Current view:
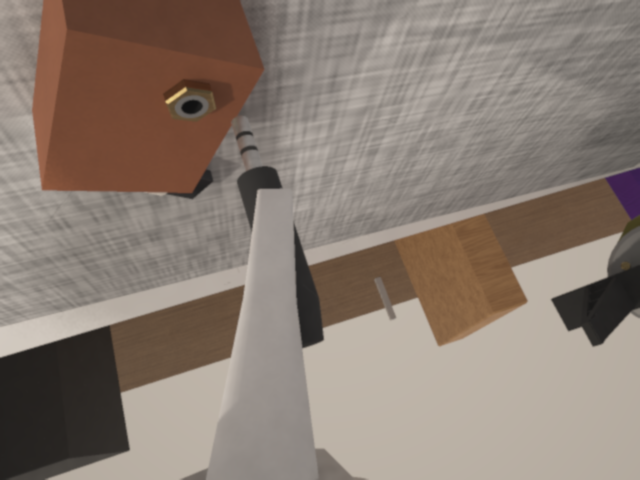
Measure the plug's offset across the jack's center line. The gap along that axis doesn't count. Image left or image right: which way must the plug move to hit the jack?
Image left

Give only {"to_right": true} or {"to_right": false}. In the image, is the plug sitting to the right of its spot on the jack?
{"to_right": true}

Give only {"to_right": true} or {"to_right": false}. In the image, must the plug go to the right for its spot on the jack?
{"to_right": false}

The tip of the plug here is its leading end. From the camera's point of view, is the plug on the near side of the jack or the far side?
The far side.

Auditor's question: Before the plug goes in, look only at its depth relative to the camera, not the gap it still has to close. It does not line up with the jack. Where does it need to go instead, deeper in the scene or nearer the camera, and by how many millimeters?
Nearer the camera, 4.5 mm

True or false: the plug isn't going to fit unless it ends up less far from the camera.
True

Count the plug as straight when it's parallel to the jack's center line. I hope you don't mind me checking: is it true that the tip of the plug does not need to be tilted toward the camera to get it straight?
Yes

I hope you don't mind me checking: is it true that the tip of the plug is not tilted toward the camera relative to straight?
No
